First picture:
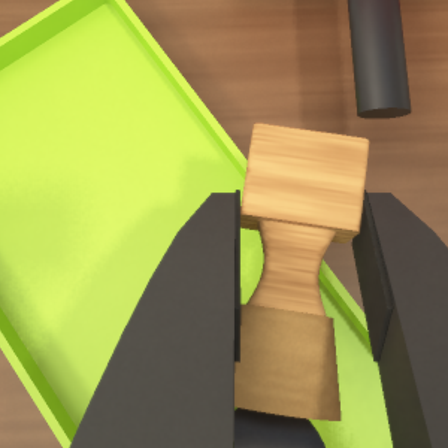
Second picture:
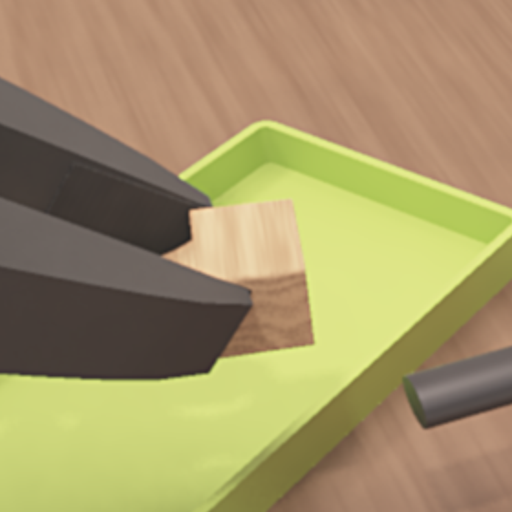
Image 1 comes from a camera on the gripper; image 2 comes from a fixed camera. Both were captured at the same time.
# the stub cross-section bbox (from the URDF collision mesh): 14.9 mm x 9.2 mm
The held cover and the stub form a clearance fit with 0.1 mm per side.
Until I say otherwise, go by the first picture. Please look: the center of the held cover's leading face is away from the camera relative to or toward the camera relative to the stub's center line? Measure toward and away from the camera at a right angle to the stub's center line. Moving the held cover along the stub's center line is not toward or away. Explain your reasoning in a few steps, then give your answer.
The first picture: leading end at (307, 143), stub at (384, 113)
The second picture: leading end at (303, 271), stub at (414, 402)
Let g be the gap along the axis, d the offset away from the first picture's camera, and s the offset to the right in the first picture
s ≈ -19.9 mm
In the first picture it looks 4.9 mm out along the axis: 0.95 g + 0.31 d + 0.02 s = 4.9
In the second picture it looks -32.4 mm across the axis (down is positive): 0.85 d + 0.53 s = -32.4
Solving: g = 14.0 mm, d = -25.7 mm
Final answer: Toward
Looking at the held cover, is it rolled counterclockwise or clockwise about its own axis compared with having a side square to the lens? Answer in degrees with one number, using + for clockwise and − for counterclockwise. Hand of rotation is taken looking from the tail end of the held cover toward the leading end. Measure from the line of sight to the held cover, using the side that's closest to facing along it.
4
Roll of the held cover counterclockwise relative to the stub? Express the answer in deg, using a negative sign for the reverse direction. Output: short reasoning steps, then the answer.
Across its leading end, its midline runs from (252, 135) to (362, 151)
Matched to the stub, that would run from (252, 135) to (362, 151)
So it's rolled about 0°
Final answer: 0
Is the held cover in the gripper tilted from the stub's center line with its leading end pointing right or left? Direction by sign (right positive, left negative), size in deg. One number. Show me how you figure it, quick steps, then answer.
Leading end at (307, 143)
50 mm back along its center line: (278, 360)
If it were straight, that would be at (321, 362)
The difference has a component of 42.1 px left
At about 4.57 px/mm, that's 42.1 / 4.57 = 9.2 mm
Its tail end leans asin(9.2 / 50) = 11° that way, so its leading end points right
Final answer: 11
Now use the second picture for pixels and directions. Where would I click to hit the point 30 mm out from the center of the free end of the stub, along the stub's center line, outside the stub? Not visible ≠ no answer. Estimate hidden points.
(274, 442)
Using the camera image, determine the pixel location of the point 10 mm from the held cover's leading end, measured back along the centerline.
(254, 277)
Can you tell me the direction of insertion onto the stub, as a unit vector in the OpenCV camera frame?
[0.90, -0.26, 0.34]
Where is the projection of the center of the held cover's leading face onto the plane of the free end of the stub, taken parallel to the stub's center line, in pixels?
(368, 254)
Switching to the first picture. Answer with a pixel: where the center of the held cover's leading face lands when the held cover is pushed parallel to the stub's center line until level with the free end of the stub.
(303, 87)
